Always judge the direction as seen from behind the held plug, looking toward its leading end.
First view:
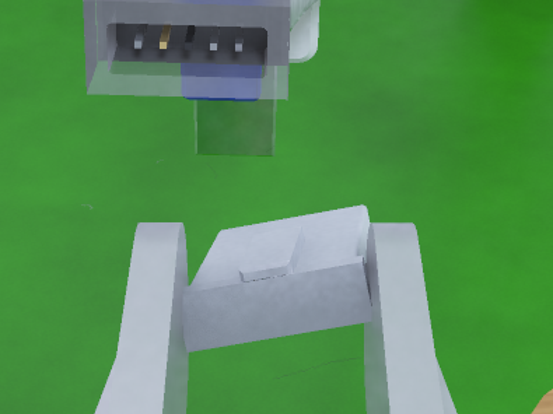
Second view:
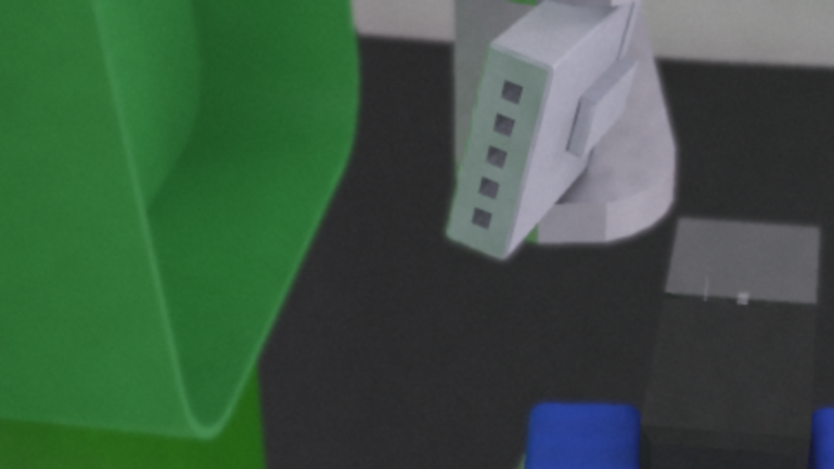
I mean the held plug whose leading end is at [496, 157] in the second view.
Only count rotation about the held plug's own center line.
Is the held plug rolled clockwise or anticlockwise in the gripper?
anticlockwise

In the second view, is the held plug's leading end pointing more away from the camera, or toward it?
toward
